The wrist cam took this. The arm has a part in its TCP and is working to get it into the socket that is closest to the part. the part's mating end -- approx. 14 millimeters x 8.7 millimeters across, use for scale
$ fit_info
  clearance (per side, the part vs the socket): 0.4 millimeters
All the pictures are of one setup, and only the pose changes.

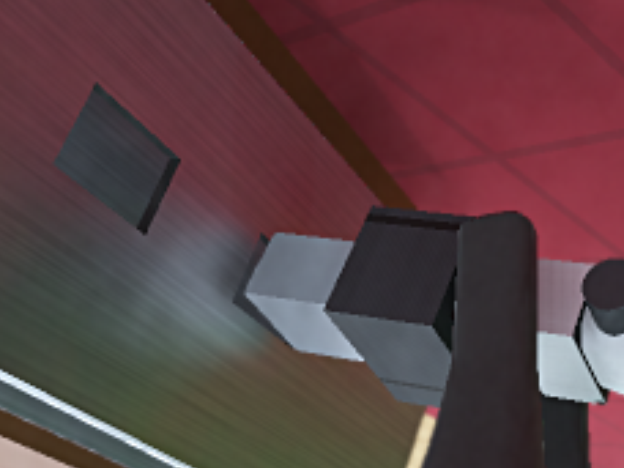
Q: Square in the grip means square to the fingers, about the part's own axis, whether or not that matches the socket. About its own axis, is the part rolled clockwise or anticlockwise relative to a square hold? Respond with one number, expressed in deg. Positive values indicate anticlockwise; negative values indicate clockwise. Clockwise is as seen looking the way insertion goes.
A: 0

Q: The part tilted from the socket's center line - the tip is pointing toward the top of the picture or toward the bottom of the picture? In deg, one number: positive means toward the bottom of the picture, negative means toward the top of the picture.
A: 0

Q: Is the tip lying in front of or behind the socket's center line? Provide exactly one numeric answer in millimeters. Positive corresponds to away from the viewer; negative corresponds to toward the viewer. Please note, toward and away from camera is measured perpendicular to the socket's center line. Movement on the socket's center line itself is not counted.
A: -1.8

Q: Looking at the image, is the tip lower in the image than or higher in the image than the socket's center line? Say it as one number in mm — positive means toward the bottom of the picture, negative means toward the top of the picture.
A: -0.1

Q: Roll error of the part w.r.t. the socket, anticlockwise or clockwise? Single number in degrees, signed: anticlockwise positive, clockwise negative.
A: -7
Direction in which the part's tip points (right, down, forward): [-0.93, -0.09, 0.35]
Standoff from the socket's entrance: 2.1 mm

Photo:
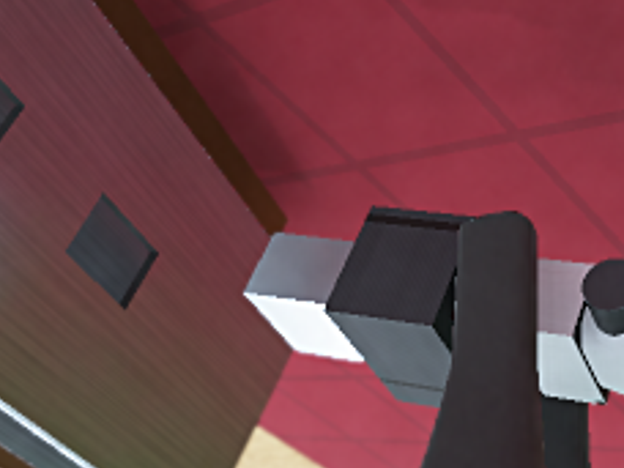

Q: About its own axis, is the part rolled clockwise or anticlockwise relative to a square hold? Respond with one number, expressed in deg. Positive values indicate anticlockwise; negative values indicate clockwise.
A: 0

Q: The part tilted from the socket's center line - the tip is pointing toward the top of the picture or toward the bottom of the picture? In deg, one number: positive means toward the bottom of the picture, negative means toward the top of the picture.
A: 2

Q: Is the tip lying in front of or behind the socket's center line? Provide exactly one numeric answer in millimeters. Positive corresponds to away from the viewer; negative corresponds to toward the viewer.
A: -1.5

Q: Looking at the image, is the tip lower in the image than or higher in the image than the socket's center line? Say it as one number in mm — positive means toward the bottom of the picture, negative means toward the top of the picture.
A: 1.2

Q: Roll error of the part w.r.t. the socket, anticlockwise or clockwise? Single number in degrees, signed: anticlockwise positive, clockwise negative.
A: 0
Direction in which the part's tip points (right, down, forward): [-0.93, -0.09, 0.35]
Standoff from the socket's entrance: 27.8 mm

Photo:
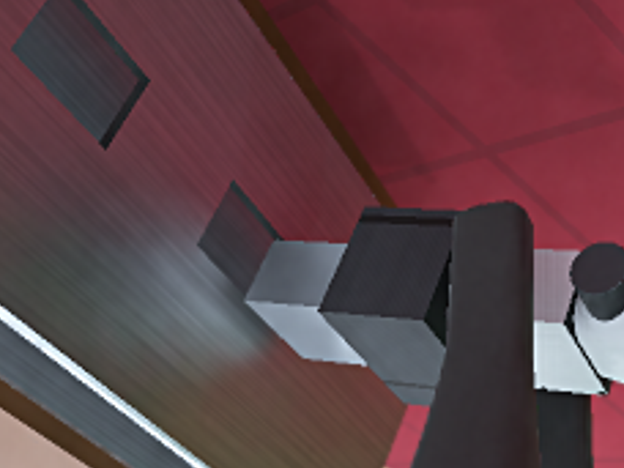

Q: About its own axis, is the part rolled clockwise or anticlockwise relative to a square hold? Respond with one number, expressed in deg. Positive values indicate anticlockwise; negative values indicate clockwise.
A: 0

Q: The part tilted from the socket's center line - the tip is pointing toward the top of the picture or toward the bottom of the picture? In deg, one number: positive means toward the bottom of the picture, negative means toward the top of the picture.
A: 2

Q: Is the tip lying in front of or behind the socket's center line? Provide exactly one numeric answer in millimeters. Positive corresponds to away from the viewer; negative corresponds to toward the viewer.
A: 6.1

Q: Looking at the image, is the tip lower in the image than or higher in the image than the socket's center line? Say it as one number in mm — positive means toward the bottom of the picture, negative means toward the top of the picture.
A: 5.9

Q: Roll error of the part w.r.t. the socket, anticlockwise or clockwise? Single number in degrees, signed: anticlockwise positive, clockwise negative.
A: 0
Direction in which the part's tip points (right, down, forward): [-0.92, -0.03, 0.40]
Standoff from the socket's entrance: 2.2 mm

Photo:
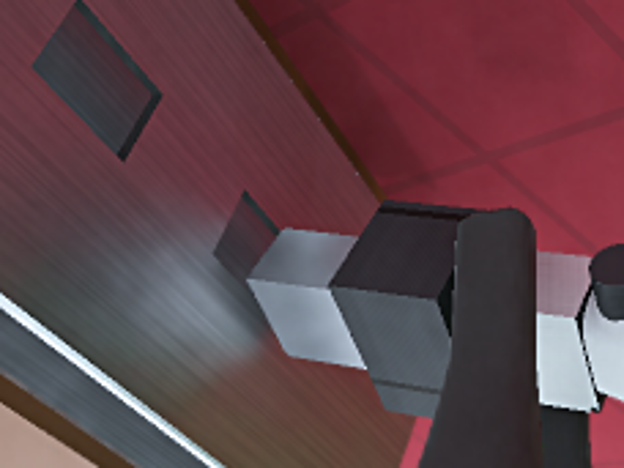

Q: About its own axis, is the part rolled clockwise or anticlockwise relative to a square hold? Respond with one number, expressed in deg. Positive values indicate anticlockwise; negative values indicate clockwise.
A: -12

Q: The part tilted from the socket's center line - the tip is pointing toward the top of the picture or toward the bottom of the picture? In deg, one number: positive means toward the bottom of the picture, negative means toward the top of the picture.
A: -4

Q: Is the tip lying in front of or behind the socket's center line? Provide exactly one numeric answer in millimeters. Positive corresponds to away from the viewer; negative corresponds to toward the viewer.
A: 2.0

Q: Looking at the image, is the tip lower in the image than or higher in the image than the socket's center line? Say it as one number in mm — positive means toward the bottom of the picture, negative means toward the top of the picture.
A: 4.4

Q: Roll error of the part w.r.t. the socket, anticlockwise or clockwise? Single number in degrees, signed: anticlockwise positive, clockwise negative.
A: -12
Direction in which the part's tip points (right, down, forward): [-0.93, -0.09, 0.35]
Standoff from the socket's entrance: 2.5 mm

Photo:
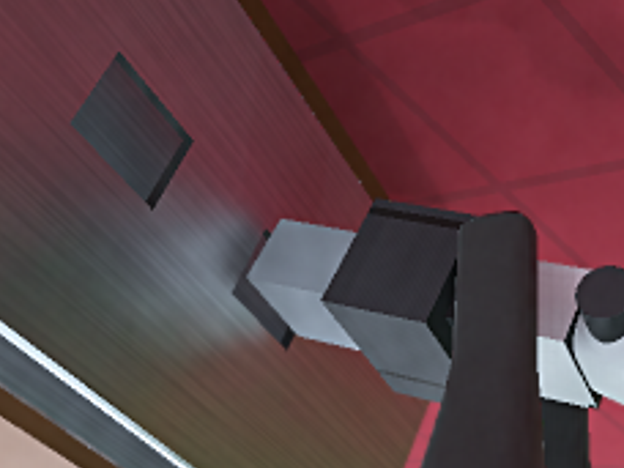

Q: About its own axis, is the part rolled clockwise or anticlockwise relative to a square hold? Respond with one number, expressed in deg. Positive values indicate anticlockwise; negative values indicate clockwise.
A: 0

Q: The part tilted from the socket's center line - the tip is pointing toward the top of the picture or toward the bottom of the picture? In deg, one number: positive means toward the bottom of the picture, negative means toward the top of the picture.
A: -3

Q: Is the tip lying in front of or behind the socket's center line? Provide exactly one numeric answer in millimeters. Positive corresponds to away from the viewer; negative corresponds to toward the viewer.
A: -1.0

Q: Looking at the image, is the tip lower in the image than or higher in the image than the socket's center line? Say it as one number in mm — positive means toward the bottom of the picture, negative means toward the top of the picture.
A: -1.8

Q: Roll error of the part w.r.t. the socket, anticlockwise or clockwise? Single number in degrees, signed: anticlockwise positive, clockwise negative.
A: -1
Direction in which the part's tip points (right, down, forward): [-0.91, -0.14, 0.38]
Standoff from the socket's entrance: 1.9 mm

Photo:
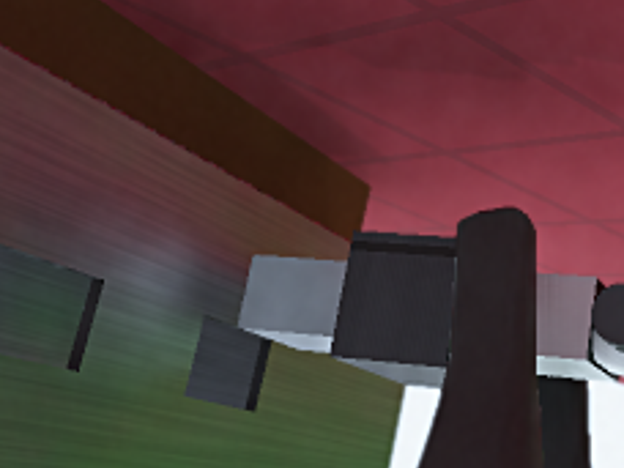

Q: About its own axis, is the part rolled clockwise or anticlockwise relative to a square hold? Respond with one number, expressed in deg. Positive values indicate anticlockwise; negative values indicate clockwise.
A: 18

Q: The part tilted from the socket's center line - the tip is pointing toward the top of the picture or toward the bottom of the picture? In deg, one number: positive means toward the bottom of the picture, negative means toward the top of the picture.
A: 2

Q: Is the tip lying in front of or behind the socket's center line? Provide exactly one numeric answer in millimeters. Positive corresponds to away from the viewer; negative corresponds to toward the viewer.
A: 0.6

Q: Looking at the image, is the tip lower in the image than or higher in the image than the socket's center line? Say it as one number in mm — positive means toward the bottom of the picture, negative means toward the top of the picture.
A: -8.0

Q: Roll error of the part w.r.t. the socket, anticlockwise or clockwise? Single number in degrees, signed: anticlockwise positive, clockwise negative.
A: 0
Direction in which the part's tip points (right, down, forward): [-0.96, -0.05, 0.27]
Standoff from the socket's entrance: 4.0 mm

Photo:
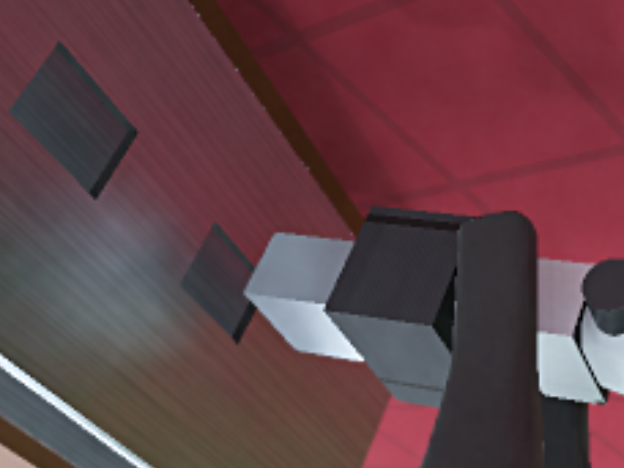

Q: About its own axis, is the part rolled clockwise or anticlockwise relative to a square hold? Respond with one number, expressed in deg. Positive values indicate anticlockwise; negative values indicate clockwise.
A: 0

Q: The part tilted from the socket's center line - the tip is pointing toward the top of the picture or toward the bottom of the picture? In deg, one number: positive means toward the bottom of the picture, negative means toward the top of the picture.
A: 0

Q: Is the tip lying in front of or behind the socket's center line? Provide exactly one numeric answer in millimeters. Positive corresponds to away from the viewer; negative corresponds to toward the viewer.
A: 0.0

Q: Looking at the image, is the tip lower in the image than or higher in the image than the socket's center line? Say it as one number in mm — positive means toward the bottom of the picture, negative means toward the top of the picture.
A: 0.0

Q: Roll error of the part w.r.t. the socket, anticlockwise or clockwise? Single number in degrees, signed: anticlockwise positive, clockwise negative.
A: 0
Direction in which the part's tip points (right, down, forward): [-0.93, -0.09, 0.35]
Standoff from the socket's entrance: 8.6 mm

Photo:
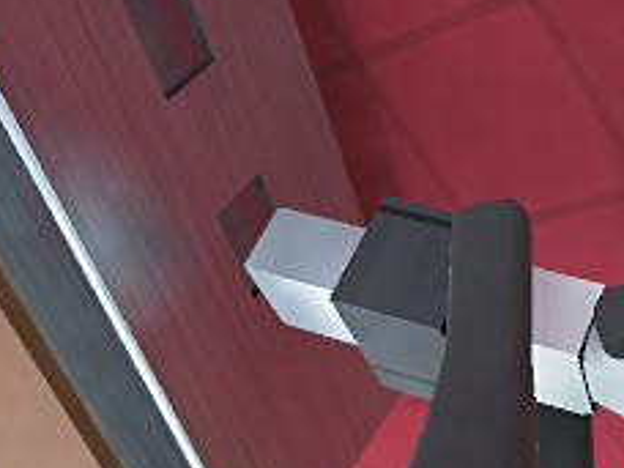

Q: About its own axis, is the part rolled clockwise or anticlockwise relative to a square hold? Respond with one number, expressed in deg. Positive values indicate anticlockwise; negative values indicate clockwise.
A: 0

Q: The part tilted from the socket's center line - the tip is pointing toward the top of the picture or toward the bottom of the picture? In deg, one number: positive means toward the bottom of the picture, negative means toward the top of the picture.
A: -6

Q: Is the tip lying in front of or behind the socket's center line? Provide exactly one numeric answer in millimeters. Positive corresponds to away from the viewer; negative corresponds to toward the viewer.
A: -9.3

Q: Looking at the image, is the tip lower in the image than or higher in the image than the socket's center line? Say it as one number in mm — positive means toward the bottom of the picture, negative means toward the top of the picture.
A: 3.4

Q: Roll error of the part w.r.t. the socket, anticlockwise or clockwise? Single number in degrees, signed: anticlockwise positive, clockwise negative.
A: 16
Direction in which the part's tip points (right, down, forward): [-0.93, -0.22, 0.29]
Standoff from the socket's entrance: 11.5 mm
